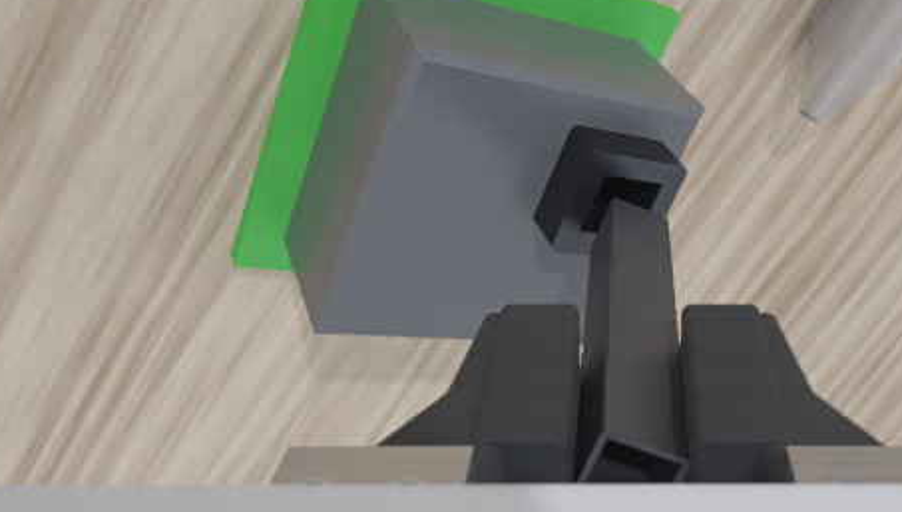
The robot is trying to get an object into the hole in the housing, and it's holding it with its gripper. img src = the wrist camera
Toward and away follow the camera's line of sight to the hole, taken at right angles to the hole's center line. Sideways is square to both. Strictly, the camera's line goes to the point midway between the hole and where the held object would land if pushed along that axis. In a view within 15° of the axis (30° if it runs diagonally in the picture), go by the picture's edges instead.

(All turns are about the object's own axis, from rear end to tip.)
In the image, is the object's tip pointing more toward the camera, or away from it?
Away
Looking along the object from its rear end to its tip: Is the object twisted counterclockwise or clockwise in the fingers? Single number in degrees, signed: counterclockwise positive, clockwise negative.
-23
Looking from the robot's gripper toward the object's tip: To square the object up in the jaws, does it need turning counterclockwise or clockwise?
Counterclockwise
